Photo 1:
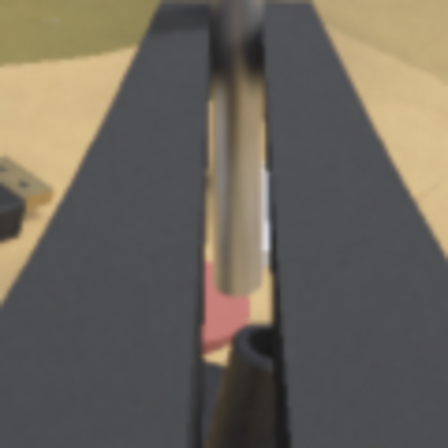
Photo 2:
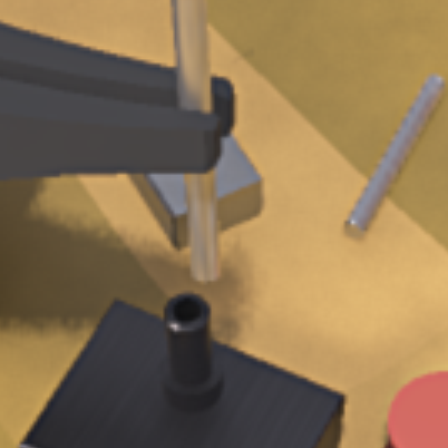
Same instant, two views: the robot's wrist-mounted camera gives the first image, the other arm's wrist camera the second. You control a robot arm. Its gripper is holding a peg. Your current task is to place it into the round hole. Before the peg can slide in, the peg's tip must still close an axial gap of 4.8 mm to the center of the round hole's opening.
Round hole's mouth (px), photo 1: [272, 344]
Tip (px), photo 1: [237, 284]
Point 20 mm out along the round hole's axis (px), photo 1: [315, 177]
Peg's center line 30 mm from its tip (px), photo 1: [236, 31]
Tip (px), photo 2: [206, 274]
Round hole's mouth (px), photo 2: [187, 310]
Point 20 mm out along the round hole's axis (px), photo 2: [181, 230]
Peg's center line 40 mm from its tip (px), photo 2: [191, 48]
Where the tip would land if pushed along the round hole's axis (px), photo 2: [207, 292]
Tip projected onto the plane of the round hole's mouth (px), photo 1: [228, 322]
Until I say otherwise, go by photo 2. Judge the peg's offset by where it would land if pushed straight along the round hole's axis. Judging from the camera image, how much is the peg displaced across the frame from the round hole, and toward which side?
3.9 mm toward the right
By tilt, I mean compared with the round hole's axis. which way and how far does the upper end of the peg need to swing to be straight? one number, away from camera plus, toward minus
-14°
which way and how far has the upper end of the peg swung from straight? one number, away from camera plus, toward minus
+14°
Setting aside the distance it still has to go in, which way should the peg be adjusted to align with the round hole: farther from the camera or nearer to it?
Nearer
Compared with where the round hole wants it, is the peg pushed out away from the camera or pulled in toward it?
Pushed out
